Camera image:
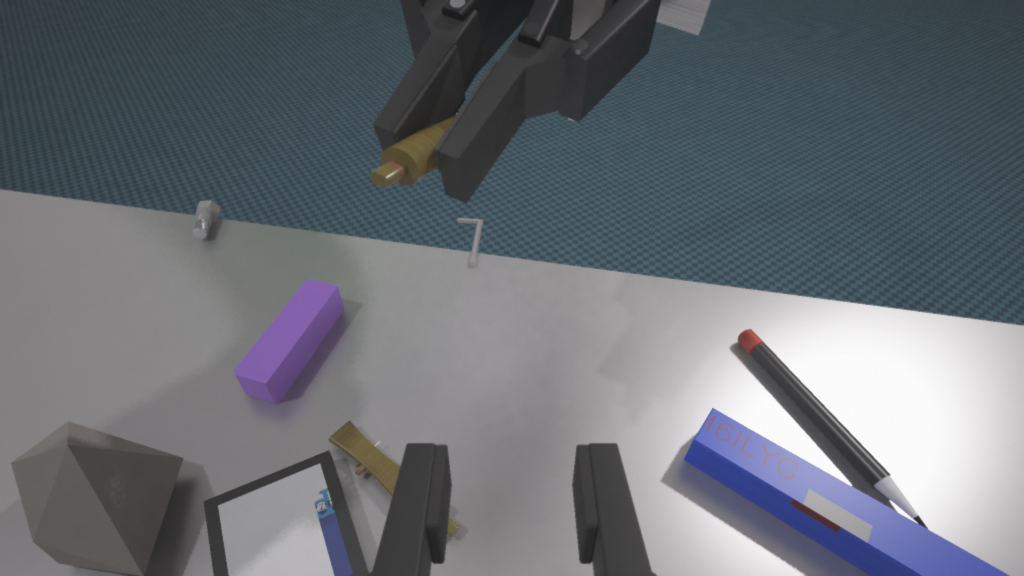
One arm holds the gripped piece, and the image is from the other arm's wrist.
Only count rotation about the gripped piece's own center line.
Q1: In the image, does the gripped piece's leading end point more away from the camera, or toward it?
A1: toward

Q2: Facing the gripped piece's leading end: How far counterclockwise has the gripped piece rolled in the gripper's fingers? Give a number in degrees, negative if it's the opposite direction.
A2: -5.6
